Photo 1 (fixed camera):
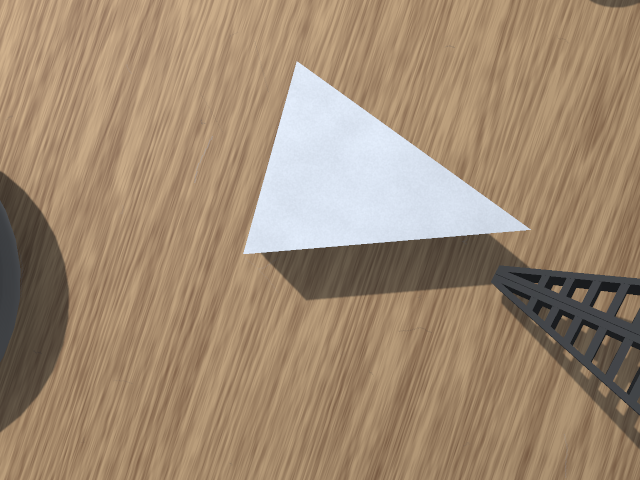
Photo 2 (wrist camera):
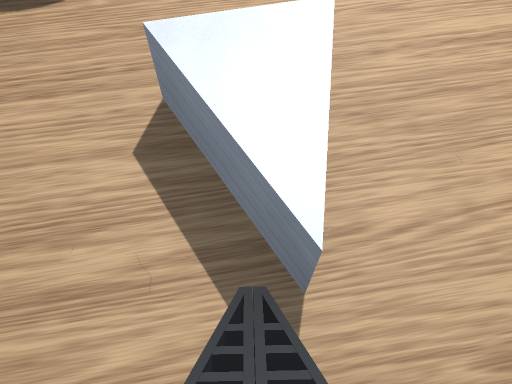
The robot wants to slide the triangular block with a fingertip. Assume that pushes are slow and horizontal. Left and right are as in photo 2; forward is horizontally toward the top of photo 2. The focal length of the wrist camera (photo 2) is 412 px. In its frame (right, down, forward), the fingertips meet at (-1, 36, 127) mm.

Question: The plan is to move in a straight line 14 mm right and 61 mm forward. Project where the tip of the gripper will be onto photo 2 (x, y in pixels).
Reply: (289, 148)

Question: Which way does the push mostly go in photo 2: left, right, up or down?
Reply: up

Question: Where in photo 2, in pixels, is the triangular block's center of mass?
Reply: (260, 110)

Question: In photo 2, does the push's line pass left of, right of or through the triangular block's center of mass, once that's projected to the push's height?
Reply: Right of it

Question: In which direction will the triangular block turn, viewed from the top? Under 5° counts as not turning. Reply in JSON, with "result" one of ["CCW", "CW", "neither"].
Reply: {"result": "CCW"}
